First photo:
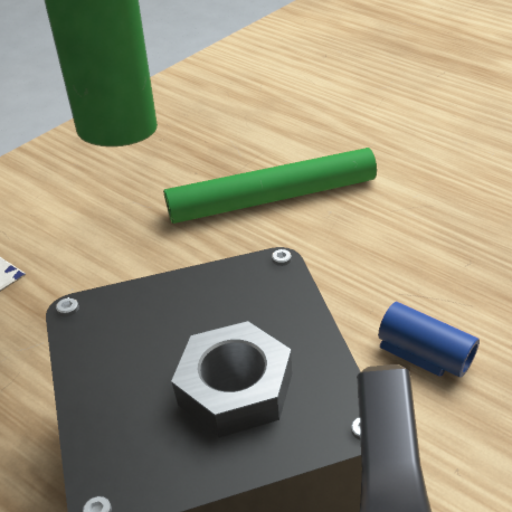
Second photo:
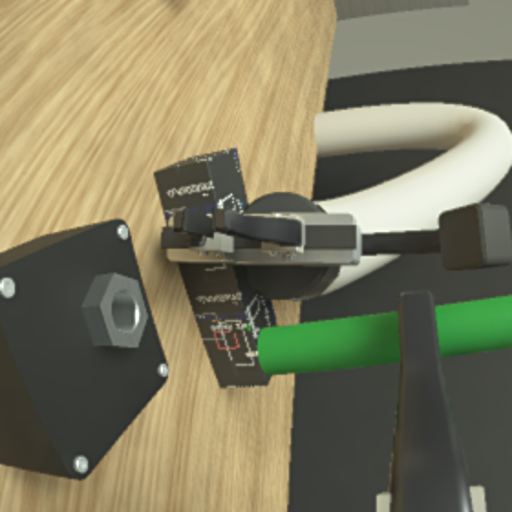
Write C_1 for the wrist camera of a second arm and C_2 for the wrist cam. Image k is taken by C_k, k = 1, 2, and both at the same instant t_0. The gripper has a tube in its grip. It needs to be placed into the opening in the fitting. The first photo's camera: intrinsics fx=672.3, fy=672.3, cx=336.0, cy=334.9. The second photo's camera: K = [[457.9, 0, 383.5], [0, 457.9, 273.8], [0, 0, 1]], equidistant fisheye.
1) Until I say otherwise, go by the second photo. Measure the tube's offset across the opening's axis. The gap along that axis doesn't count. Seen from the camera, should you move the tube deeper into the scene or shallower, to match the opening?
Deeper
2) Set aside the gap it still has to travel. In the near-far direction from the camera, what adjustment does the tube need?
Move it farther from the camera.
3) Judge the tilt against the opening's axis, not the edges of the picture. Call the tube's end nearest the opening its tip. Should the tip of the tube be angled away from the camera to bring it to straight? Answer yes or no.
no
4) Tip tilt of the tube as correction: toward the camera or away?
As correction, the tip should be tilted 3° toward the camera.
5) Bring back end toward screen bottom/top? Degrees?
Toward screen bottom, 2°
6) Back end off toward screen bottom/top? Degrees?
Toward screen top, 2°
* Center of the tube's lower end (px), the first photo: (117, 127)
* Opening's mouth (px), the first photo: (232, 364)
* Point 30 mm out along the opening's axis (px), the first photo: (215, 259)
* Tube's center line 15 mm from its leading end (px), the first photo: (98, 34)
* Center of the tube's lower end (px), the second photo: (267, 351)
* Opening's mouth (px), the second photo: (125, 311)
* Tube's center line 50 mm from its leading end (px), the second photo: (456, 329)
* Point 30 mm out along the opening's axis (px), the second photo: (203, 303)
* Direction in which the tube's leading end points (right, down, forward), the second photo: [-0.98, 0.14, 0.14]
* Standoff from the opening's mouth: 52 mm
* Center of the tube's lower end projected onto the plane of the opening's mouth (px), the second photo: (116, 359)
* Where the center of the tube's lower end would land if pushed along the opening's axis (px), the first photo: (170, 338)
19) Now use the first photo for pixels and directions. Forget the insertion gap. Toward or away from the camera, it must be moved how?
Toward the camera
